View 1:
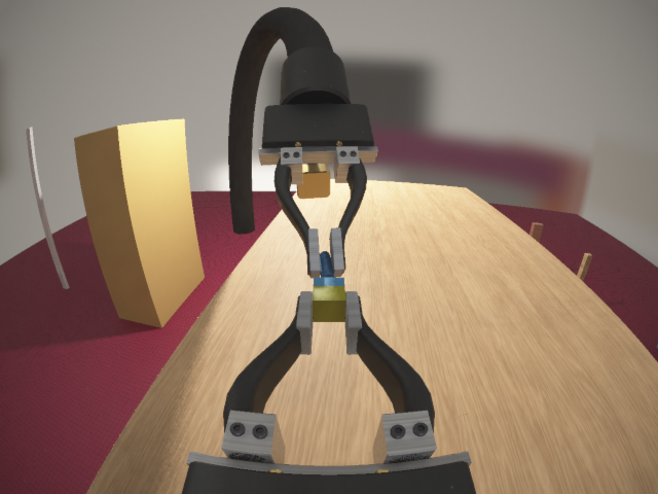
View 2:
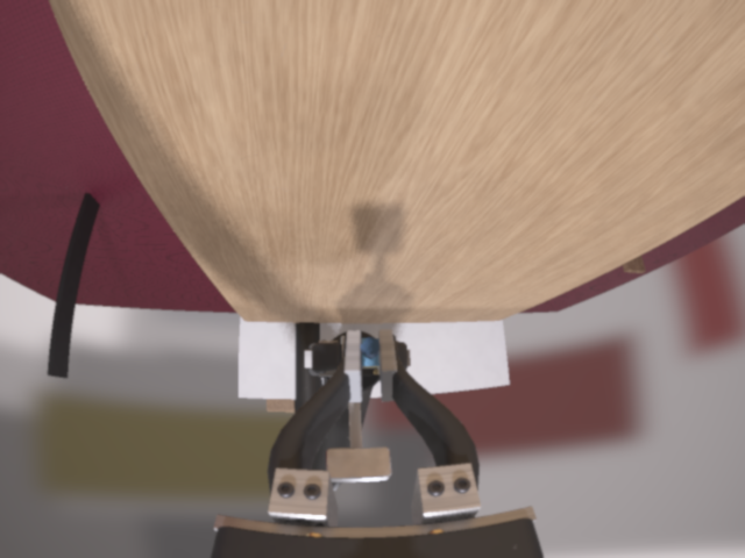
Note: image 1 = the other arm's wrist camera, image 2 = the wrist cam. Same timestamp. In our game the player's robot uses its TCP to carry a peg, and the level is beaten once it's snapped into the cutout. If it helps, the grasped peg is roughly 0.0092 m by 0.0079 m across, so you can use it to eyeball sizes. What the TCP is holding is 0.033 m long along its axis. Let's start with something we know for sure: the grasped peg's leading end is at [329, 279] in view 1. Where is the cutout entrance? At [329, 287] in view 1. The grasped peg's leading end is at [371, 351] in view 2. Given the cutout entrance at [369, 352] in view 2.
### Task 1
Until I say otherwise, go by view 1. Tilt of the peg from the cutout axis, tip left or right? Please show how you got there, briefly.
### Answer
Tip at [329, 279]
30 mm back along its center line: [325, 257]
If it were straight, that would be at [329, 257]
The difference has a component of 4.0 px left
At about 1.32 px/mm, that's 4.0 / 1.32 = 3.0 mm
Its tail end leans asin(3.0 / 30) = 6° that way, so its tip points right
Final answer: right
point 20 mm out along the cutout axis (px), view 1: [329, 271]
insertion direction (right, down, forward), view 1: [0.00, 0.46, -0.89]
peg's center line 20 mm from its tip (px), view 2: [371, 348]
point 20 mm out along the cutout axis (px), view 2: [373, 349]
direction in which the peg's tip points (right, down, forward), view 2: [0.00, 0.28, 0.96]
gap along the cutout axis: 9.9 mm
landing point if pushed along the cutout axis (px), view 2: [369, 352]
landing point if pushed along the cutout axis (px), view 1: [329, 287]
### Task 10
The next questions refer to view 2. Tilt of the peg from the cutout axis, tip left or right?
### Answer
right
